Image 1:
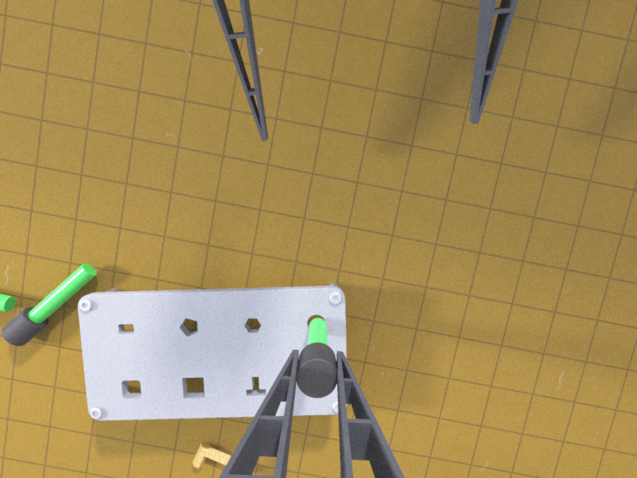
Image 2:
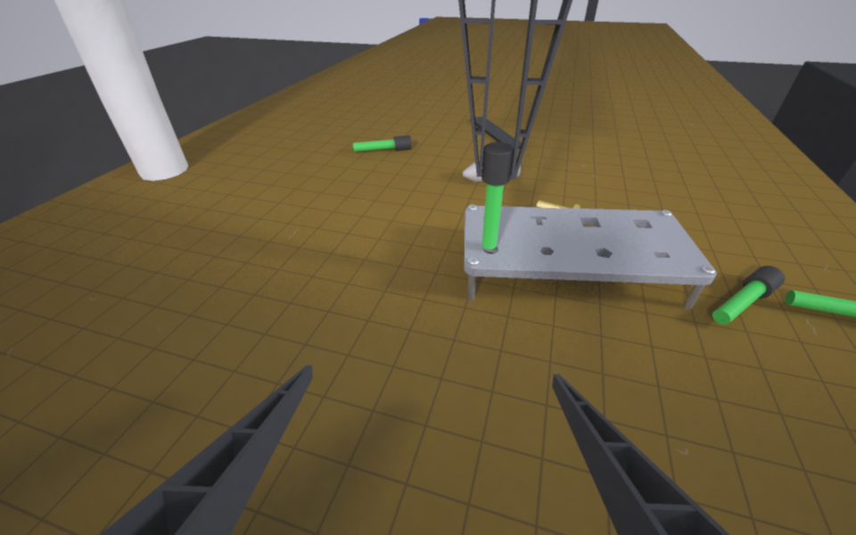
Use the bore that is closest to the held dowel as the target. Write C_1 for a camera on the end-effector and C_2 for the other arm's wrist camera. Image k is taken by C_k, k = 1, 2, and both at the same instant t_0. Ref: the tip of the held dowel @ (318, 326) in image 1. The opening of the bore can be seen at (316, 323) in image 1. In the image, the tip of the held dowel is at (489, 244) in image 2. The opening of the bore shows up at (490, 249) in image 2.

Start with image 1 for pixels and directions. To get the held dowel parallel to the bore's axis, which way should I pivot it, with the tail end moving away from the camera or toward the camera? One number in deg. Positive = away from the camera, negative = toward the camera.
0
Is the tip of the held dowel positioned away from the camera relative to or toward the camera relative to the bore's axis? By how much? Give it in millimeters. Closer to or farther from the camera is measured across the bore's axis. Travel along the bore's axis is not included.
Away, 0.6 mm
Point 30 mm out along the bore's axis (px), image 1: (315, 342)
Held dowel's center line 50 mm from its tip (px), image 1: (317, 362)
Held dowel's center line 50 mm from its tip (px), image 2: (496, 173)
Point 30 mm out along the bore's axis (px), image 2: (494, 209)
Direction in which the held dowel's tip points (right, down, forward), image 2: [0.01, 0.77, 0.63]
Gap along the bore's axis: 2.8 mm
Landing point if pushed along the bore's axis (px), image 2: (488, 248)
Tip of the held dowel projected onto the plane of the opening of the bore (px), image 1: (318, 324)
